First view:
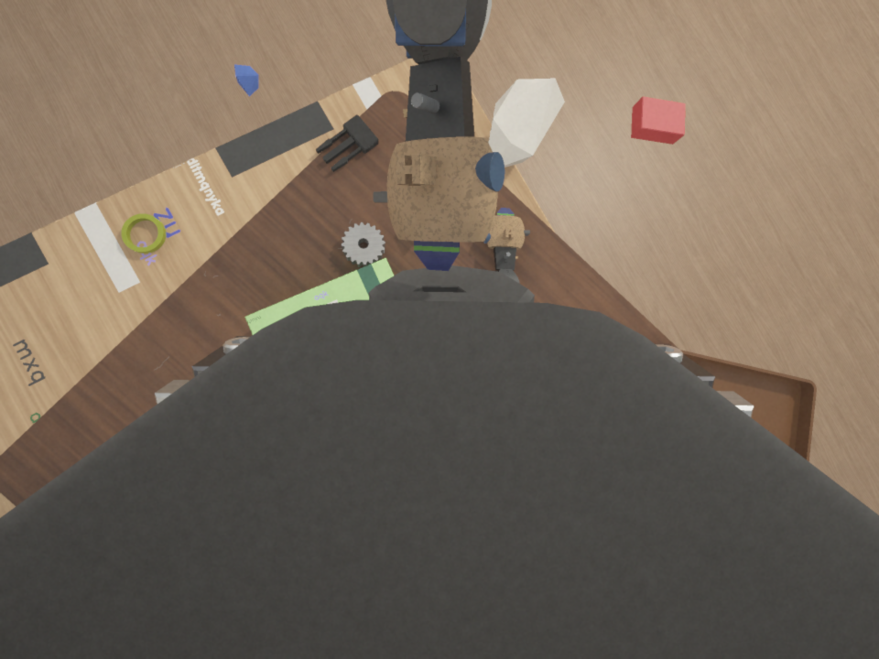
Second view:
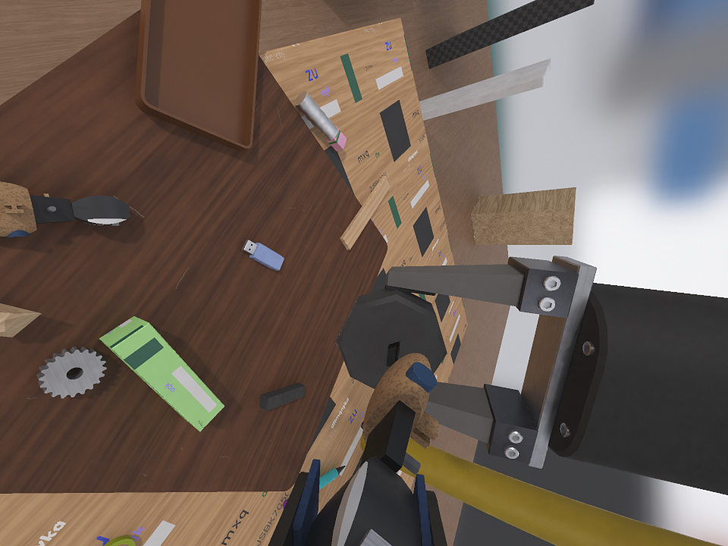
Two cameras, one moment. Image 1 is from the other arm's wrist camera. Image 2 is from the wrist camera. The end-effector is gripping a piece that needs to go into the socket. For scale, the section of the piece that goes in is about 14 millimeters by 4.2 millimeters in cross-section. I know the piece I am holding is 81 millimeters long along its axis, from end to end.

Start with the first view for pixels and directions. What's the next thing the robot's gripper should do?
Tilt the piece's tail end 10.4° towards the camera, pivoting on its tip. Turn it 28.6° counterclockwise, as seen from its tail end. Shift the piece 5.2 mm away from the camera. Then slide it straight in.
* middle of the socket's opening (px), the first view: x=439, y=288
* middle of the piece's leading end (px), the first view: x=439, y=270
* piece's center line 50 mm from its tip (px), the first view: x=439, y=66
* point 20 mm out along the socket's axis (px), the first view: x=440, y=219
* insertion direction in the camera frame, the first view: [-0.01, 0.91, 0.42]
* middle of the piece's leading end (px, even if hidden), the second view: x=405, y=366
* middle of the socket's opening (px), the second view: x=392, y=356
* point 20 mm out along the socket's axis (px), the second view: x=393, y=384
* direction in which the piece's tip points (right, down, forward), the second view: [0.27, -0.22, 0.94]
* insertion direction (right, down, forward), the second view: [0.10, -0.23, 0.97]
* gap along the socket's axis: 7.3 mm
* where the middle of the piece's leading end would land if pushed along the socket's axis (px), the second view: x=404, y=357
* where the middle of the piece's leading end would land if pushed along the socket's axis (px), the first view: x=439, y=295
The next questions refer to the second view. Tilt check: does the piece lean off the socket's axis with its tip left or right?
right
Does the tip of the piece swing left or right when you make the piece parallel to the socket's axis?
left
